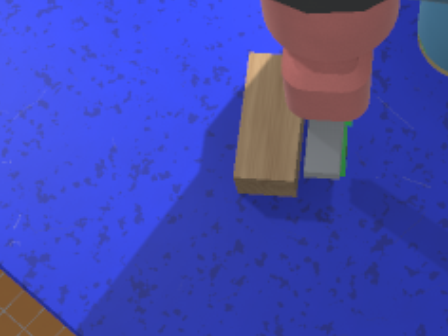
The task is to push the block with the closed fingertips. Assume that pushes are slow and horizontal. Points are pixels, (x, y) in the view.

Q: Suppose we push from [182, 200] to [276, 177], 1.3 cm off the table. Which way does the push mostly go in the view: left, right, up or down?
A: right

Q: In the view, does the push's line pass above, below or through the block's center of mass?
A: Below it

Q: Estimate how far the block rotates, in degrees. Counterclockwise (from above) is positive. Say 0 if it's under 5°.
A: 29
